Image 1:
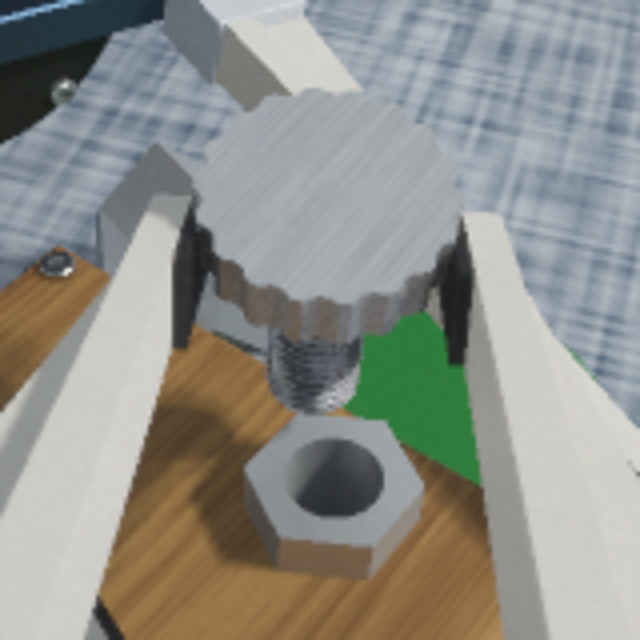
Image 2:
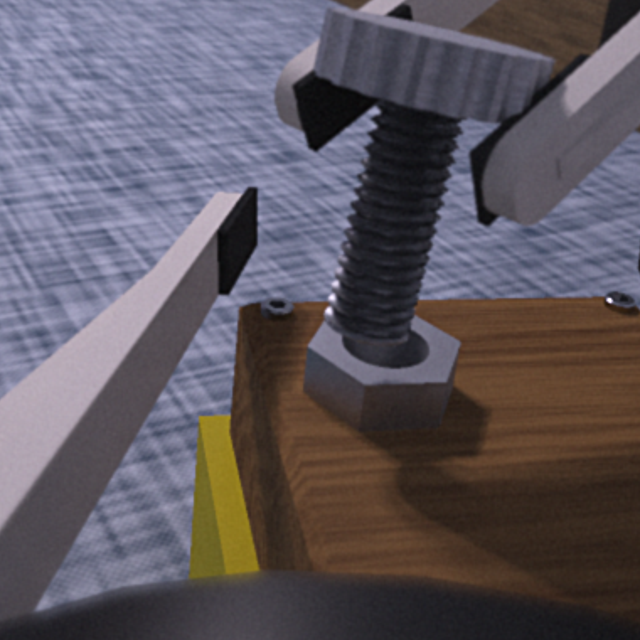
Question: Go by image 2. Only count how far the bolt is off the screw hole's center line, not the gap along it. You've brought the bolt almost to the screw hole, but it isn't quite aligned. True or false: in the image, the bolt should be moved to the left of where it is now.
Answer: False
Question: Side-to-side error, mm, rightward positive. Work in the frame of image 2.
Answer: -3.1 mm
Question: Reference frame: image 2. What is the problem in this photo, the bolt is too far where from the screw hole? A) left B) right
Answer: A
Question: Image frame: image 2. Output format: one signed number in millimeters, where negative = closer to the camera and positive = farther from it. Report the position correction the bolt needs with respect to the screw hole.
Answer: 10.1
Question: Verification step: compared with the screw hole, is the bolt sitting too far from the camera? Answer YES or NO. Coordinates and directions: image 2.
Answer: NO
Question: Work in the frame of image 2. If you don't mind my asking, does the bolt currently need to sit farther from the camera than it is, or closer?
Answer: farther
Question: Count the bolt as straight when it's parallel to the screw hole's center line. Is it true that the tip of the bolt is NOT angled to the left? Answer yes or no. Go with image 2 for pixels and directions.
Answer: no
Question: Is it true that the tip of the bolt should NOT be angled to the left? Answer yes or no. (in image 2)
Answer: yes
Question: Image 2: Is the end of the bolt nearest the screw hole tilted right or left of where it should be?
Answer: left
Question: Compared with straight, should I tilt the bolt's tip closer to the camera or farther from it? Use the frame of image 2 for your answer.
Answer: Farther from the camera.
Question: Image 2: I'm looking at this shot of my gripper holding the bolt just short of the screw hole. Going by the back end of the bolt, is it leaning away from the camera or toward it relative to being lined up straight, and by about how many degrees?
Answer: Away from the camera, 9°
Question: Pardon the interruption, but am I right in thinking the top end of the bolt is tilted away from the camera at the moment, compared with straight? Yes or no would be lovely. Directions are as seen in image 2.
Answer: Yes
